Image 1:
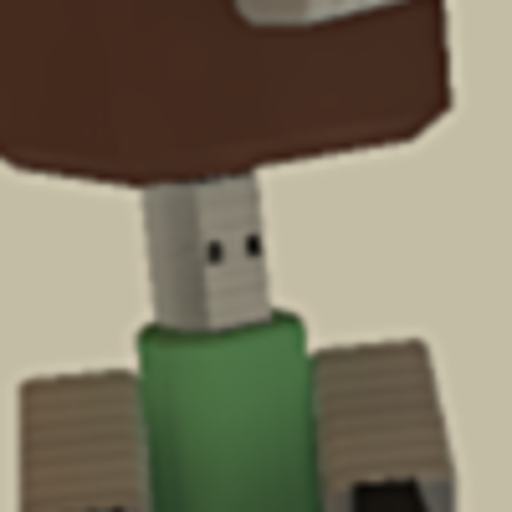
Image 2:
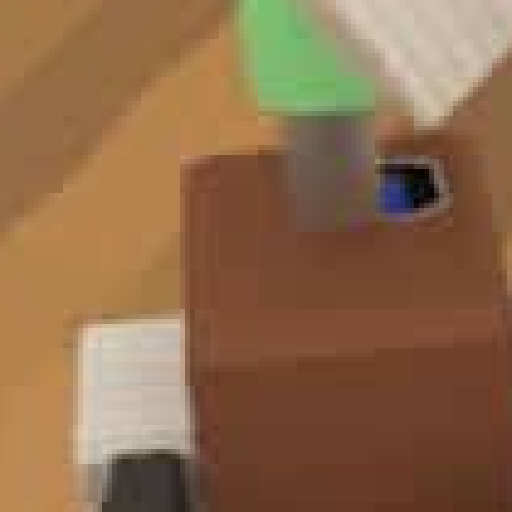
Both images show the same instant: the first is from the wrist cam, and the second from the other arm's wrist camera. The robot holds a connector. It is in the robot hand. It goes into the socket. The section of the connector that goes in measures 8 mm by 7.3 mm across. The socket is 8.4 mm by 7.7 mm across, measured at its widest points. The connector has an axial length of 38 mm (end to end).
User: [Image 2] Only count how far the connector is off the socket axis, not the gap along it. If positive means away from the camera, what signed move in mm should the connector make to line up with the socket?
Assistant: +3.3 mm
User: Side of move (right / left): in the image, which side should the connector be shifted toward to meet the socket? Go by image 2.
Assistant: Right
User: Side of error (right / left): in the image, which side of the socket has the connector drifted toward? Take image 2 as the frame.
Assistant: Left
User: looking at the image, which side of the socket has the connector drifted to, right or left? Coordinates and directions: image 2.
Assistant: left
